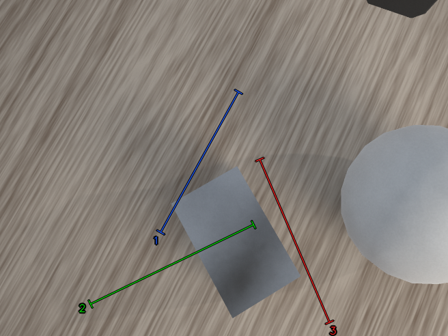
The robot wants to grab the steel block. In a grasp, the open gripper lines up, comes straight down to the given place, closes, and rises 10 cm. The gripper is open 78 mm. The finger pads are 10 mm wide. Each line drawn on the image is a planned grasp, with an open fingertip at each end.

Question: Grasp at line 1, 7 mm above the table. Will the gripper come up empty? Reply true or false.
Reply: true
